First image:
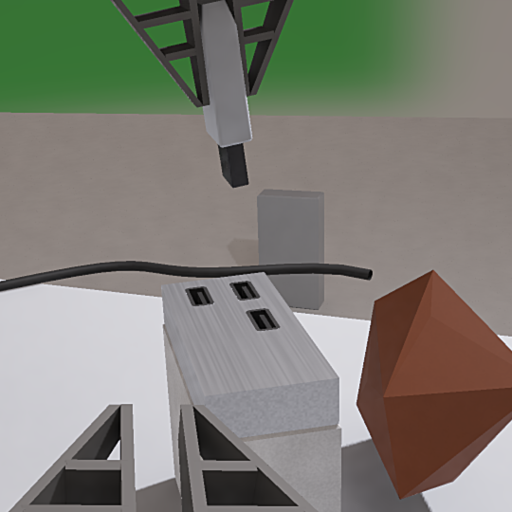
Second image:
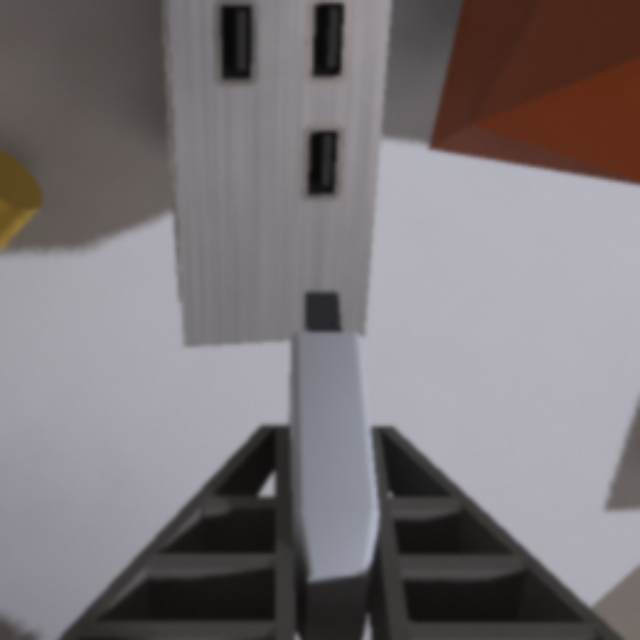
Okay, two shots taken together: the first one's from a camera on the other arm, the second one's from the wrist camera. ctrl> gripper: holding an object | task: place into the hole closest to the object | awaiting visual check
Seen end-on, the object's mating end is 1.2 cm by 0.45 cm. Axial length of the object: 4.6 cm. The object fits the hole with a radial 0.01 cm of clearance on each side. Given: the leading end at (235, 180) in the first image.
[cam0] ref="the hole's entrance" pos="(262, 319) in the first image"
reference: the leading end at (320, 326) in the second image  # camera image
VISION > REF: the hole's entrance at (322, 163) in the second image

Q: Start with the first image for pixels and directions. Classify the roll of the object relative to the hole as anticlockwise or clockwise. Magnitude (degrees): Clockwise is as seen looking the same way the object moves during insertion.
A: 0°
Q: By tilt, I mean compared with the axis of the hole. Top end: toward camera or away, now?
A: toward
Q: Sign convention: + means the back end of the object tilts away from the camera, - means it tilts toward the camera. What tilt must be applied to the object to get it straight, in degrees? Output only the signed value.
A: +2
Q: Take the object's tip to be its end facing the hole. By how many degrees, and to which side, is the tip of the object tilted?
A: 6° to the right
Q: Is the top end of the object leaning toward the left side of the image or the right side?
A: Left side
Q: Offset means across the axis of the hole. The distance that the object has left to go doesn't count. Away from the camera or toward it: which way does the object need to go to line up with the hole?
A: away
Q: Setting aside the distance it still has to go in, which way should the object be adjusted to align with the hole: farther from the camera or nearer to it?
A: Farther
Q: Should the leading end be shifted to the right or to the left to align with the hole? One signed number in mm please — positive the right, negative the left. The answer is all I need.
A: +6.0
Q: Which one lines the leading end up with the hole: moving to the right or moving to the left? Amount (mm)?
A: 6.0 mm right
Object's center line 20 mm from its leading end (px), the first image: (224, 106)
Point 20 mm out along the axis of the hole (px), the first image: (260, 254)
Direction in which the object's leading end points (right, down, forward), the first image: [0.19, 0.90, 0.40]
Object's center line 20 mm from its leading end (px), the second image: (325, 431)
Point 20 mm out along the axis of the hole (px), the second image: (341, 228)
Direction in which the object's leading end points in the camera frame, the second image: [-0.01, -0.58, 0.81]
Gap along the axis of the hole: 42.1 mm
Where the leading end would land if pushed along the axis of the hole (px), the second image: (284, 170)
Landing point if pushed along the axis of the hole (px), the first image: (241, 323)
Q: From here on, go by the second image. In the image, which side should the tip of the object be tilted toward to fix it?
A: Left
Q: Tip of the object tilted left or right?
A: Right
